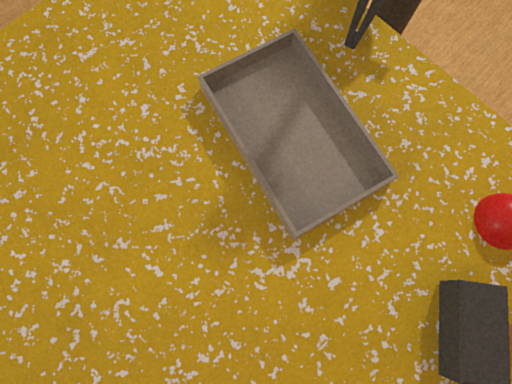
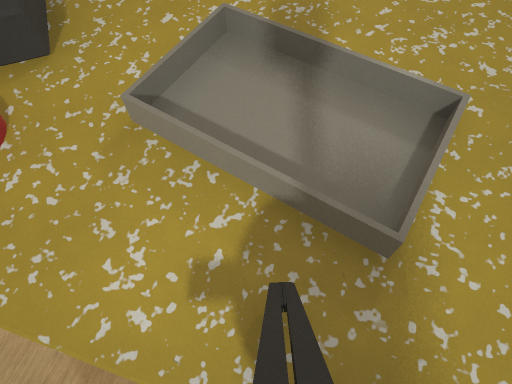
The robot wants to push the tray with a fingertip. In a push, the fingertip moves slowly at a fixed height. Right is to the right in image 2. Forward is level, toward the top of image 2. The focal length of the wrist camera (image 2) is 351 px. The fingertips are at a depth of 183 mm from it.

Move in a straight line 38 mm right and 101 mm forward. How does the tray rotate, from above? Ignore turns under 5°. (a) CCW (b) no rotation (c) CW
a

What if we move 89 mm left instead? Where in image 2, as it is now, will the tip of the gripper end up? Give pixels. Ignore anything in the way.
(111, 286)

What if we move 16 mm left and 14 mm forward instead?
(250, 259)
